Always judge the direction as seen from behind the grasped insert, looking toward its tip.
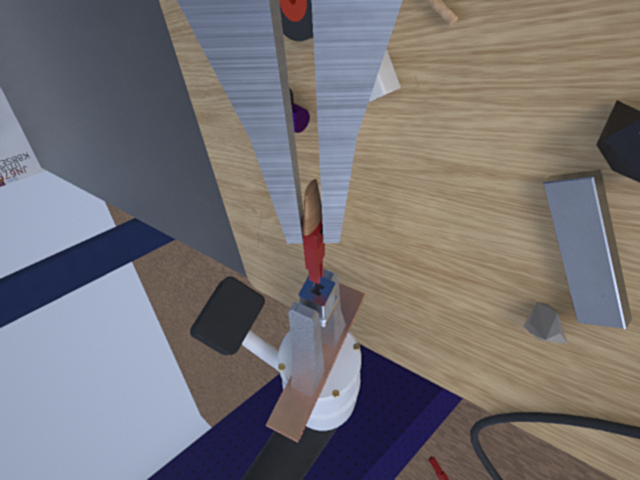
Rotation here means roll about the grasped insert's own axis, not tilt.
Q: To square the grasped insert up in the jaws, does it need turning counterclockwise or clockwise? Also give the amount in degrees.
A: counterclockwise, 26 degrees

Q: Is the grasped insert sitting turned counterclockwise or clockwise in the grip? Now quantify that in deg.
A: clockwise, 26 degrees
